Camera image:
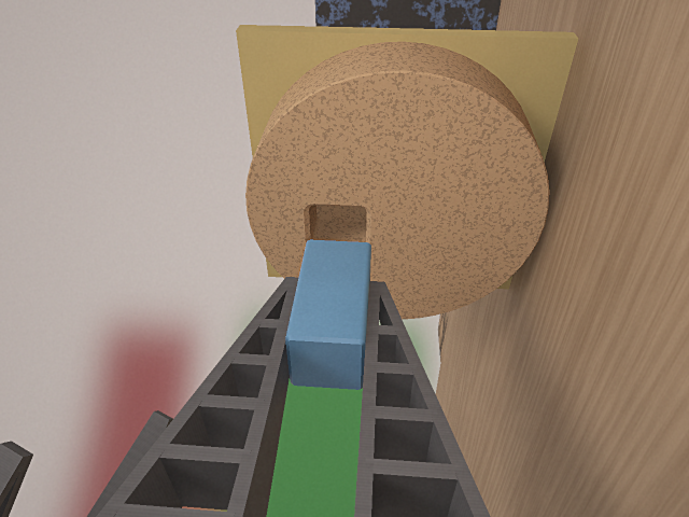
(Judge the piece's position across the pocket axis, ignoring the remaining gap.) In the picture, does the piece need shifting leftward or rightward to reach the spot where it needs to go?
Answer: It needs shifting leftward.

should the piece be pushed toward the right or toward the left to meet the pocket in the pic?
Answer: toward the left

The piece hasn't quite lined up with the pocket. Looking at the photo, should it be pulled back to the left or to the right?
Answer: It should be pulled back to the left.

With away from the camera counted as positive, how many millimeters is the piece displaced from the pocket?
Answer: -16 mm

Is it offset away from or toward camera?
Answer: Toward
